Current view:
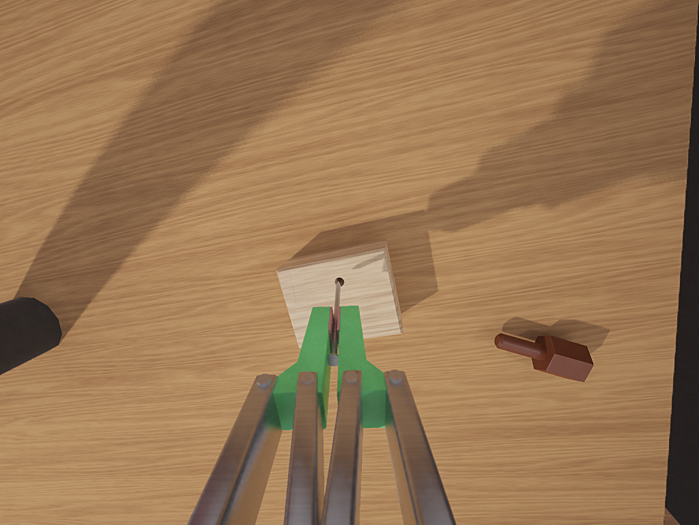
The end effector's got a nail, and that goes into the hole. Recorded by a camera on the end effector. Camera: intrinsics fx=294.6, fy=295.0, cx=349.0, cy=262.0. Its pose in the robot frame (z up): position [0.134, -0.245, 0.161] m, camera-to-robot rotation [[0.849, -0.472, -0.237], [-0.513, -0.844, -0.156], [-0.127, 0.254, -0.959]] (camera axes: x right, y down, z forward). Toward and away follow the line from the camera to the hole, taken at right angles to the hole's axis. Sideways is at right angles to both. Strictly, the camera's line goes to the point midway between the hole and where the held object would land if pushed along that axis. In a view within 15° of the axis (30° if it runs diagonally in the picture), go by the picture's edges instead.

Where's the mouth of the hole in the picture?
(339, 282)
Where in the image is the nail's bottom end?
(338, 281)
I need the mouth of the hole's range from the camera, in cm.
18.3 cm
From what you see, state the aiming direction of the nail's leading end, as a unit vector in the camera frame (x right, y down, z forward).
[0.00, -0.46, 0.89]
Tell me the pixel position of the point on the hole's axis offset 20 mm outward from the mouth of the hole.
(333, 293)
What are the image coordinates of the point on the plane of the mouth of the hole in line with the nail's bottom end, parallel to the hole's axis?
(340, 277)
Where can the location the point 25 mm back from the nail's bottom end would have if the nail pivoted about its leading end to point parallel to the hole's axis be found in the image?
(330, 297)
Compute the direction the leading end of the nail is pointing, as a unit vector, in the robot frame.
[0.01, 0.25, -0.97]
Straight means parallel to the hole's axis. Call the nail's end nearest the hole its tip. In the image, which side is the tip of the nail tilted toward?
Left
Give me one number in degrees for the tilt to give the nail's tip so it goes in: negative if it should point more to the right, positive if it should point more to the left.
-12°
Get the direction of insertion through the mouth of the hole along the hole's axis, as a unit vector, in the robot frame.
[0.00, 0.00, -1.00]
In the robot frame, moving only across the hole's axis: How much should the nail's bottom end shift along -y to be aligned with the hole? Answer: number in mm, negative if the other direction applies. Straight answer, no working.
+2
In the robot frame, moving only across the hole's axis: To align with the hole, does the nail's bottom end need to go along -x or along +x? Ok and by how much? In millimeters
-x, 2 mm
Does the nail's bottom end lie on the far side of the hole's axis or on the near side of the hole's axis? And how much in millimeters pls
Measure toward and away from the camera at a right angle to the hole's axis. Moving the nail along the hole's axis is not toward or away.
near side, 3 mm
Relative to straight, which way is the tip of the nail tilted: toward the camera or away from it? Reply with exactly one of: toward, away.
toward
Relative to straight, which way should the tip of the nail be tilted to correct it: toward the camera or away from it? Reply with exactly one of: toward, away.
away
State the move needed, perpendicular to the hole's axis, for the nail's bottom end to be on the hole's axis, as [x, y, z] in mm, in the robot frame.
[-2.3, -2.2, 0.0]
